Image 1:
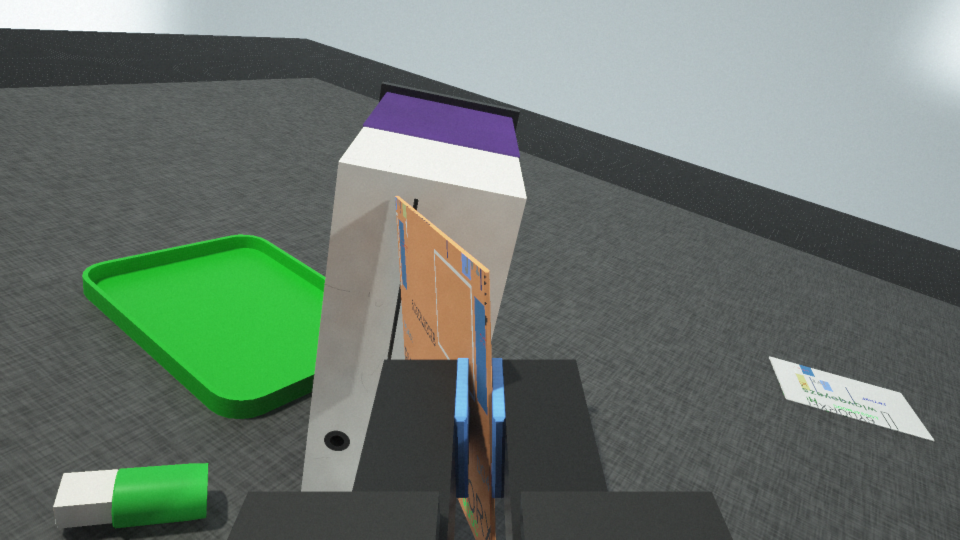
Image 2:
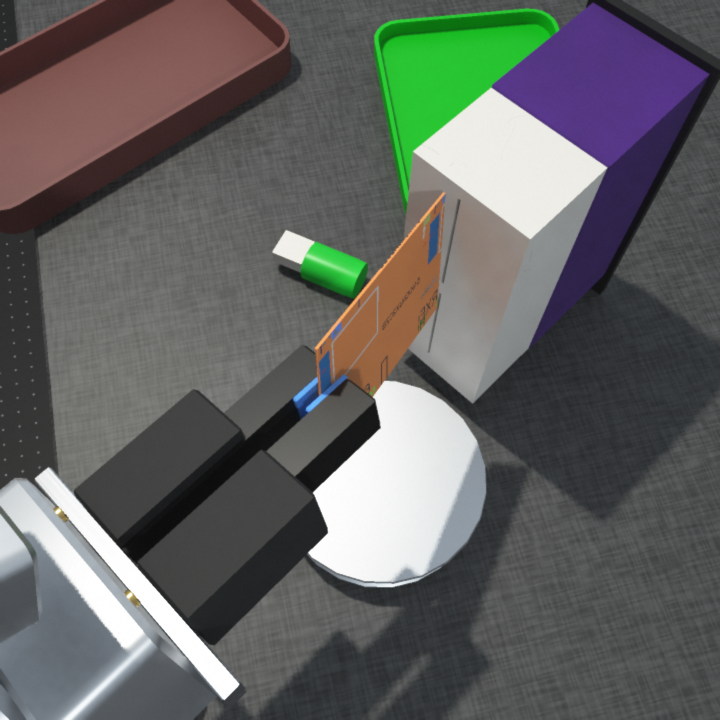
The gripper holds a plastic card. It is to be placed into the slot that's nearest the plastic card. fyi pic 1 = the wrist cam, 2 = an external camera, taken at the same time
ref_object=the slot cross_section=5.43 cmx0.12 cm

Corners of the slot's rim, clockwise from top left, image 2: (457, 200), (460, 202), (443, 282), (441, 281)
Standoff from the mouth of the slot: 0.0065 m
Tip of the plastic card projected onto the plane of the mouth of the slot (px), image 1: (404, 280)
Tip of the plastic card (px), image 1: (402, 290)
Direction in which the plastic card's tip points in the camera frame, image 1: [-0.28, -0.24, 0.93]
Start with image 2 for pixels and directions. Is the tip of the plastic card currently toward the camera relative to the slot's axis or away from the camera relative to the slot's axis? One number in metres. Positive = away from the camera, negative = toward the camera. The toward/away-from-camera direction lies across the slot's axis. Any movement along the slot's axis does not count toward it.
-0.0017
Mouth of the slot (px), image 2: (450, 244)
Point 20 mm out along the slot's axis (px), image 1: (393, 318)
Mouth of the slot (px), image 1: (401, 284)
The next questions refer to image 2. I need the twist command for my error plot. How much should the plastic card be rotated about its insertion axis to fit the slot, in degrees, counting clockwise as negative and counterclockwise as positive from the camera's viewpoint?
-12°
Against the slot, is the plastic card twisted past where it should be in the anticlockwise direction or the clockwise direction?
anticlockwise
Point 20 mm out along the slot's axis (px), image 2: (414, 276)
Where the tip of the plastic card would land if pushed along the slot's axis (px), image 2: (451, 243)
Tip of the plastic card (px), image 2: (440, 253)
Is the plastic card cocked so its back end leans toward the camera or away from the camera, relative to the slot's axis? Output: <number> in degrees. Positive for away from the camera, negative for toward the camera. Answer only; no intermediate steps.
-18
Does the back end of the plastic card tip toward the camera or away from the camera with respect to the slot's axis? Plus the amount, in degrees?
Toward, 18 degrees
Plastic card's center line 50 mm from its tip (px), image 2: (376, 337)
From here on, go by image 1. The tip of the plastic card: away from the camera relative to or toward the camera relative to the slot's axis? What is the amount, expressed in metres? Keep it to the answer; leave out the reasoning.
Toward, 0.0016 m
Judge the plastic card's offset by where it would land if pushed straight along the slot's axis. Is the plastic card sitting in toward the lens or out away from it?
in
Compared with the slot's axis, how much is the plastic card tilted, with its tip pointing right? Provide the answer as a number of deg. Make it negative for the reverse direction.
-13
